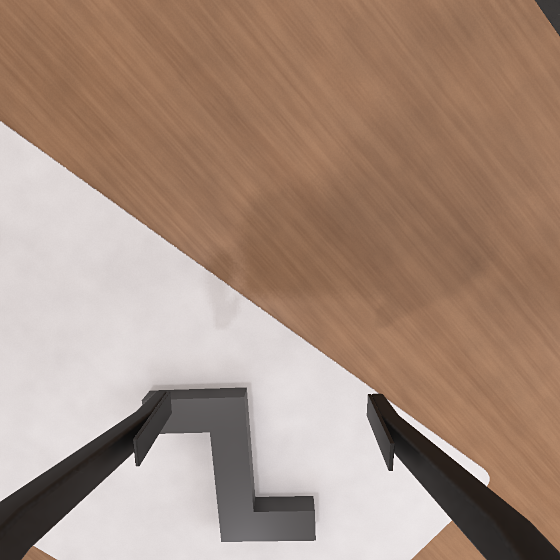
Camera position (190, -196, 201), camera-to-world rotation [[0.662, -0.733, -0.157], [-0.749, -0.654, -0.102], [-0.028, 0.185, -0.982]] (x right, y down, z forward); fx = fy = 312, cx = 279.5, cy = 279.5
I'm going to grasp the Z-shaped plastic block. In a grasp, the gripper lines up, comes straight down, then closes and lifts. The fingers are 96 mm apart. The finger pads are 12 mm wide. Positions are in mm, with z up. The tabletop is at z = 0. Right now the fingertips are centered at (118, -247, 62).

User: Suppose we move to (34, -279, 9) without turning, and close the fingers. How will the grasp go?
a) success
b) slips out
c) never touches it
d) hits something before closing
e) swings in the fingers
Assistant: a
